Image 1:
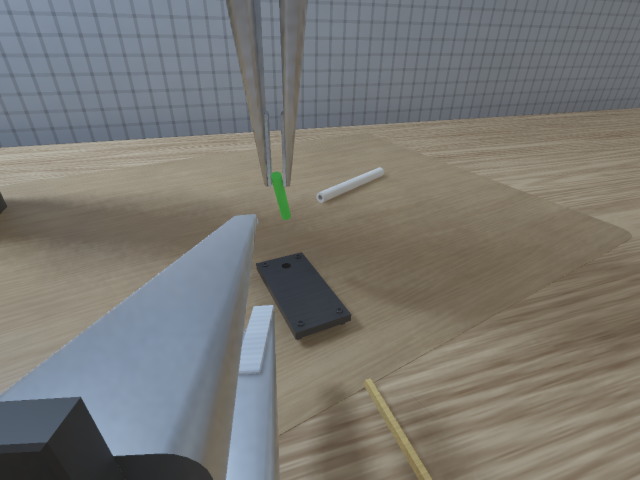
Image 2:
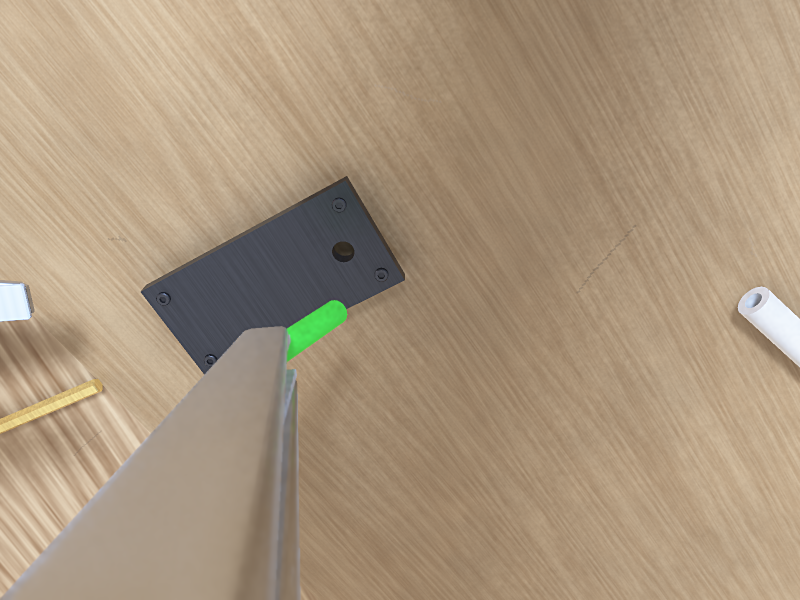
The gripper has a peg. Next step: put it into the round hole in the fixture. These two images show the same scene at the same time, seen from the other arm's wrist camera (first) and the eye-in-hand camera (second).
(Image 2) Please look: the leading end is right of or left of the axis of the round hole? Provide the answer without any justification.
right
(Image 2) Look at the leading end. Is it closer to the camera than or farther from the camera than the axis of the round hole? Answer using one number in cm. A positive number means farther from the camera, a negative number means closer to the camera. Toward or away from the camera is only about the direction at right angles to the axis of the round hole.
+0.07
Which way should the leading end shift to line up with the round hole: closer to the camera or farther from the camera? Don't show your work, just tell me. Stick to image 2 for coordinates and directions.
closer
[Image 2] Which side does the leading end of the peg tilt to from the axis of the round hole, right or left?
right
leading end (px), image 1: [286, 216]
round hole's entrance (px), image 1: [286, 265]
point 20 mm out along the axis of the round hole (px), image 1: [285, 242]
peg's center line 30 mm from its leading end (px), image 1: [278, 185]
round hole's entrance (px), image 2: [343, 251]
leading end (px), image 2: [336, 312]
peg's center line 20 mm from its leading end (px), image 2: [295, 339]
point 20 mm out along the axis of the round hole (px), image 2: [337, 277]
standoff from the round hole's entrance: 4.07 cm
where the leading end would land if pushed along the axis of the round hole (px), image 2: [348, 255]
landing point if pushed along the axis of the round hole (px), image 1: [288, 264]
